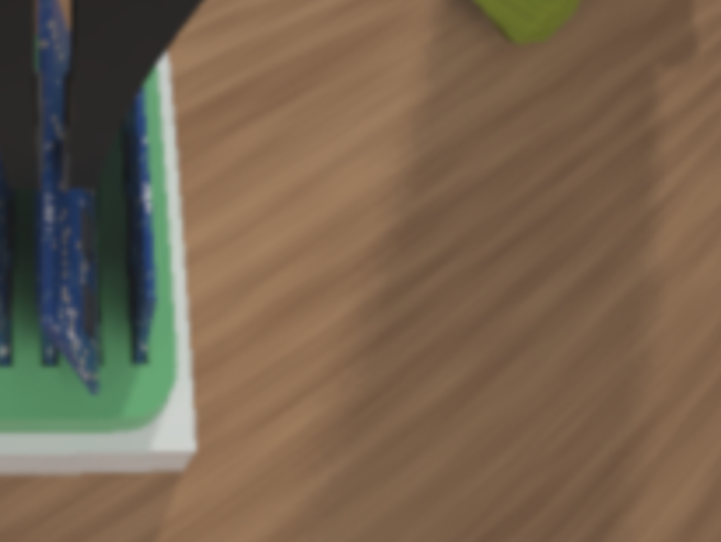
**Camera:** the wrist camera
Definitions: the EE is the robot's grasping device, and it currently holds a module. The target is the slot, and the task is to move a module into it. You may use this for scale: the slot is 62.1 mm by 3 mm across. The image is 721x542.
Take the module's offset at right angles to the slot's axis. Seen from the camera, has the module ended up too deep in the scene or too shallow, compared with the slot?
Too shallow
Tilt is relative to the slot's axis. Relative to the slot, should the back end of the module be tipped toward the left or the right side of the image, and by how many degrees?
Toward the right side, 11 degrees
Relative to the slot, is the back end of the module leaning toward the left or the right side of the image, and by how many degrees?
Toward the left side, 11 degrees
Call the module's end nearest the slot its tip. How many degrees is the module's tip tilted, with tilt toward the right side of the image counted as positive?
11°
